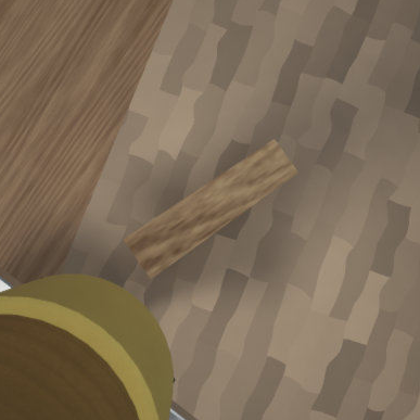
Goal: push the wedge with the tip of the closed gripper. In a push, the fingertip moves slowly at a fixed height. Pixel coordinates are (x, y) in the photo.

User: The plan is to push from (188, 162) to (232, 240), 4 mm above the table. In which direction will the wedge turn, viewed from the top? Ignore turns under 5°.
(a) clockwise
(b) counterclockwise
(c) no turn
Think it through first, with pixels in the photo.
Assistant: In the photo, it goes mostly down.
The center of mass is at (197, 218).
The push's line passes right of the center of mass.
Pushing down, right of the center of mass, turns it clockwise.
Answer: a
